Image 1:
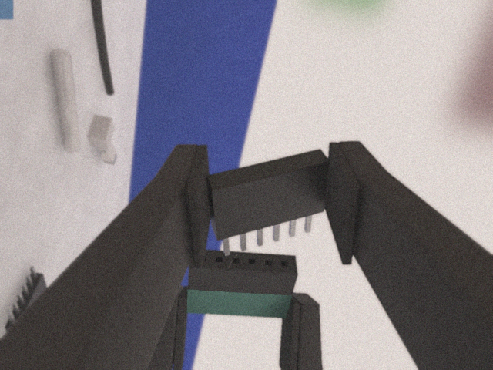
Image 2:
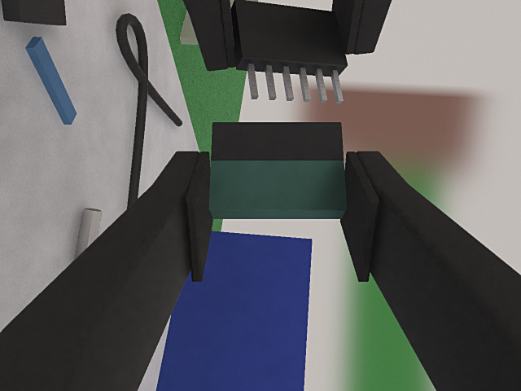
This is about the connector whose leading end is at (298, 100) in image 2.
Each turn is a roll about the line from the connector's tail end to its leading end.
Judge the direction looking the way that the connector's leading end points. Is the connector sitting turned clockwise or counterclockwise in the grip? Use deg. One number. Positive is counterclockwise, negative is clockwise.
19

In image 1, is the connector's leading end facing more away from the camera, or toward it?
Away

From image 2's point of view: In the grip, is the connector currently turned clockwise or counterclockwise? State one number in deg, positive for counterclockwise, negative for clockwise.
-19
